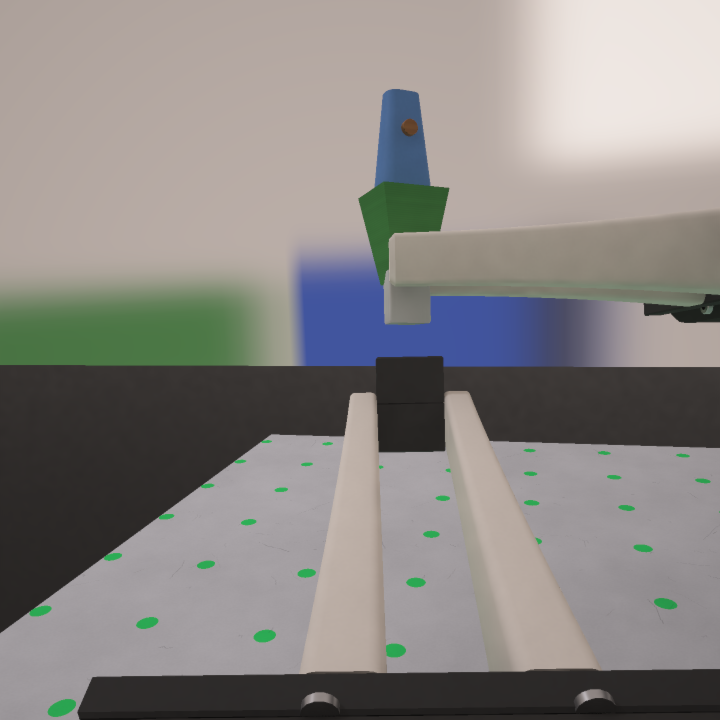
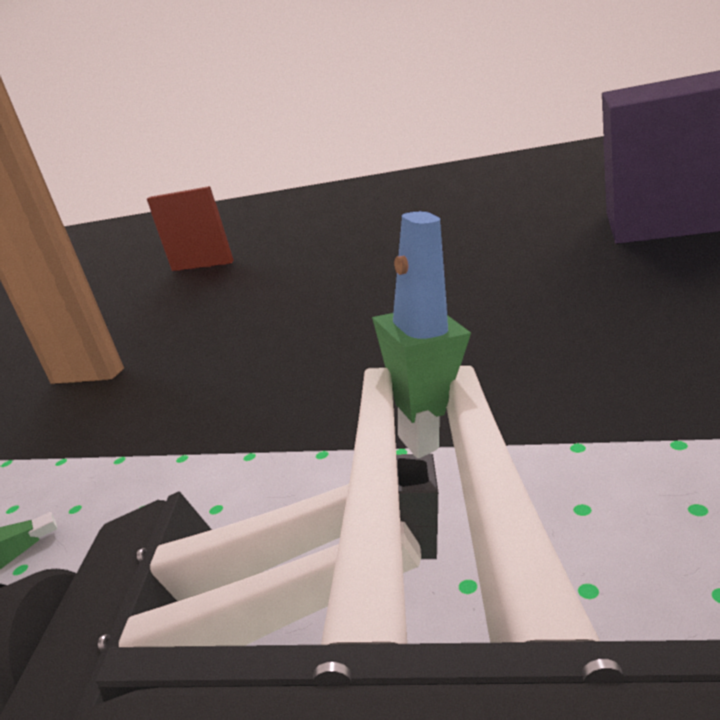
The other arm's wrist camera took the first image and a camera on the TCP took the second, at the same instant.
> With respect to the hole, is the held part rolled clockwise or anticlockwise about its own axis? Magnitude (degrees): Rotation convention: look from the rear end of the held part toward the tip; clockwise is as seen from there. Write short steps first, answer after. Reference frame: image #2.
Across its tip, its midline runs from (407, 447) to (431, 440)
Matched to the hole, that would run from (405, 443) to (432, 443)
So it's rolled about 23° anticlockwise
Answer: 23 degrees anticlockwise
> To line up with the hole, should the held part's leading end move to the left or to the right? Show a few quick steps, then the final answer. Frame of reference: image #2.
Tip at (419, 443), hole at (412, 471)
Gap along the axis ≈ 8.8 mm
Pushed straight in, it lands at (419, 470)
Its miss has a component of 6.4 px to the right
Scale that way ≈ 3.71 px/mm
Offset = 6.4 / 3.71 = 1.7 mm
Answer: Left
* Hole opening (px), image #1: (408, 357)
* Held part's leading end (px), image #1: (405, 323)
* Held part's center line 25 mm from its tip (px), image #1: (403, 229)
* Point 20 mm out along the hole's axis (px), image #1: (406, 280)
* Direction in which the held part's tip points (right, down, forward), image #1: [0.02, 1.00, -0.02]
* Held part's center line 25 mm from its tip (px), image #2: (419, 360)
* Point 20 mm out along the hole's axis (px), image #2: (412, 408)
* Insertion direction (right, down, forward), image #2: [0.04, 0.89, 0.46]
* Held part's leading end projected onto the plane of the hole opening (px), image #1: (406, 357)
